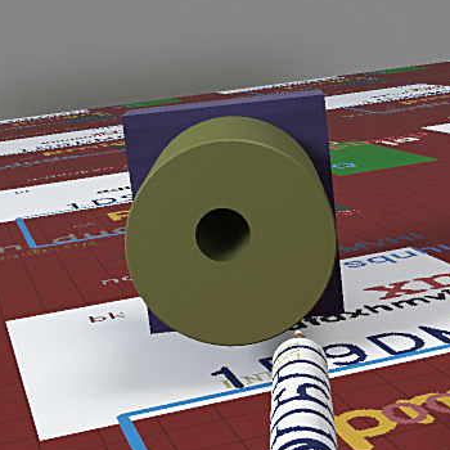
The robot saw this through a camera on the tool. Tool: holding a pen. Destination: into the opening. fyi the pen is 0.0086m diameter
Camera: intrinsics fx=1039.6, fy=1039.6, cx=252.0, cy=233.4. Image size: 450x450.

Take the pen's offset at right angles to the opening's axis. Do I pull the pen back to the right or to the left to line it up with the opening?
left
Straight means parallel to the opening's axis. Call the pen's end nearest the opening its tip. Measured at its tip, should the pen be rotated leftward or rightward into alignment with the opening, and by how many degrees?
Leftward, 2°
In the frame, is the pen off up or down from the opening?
down
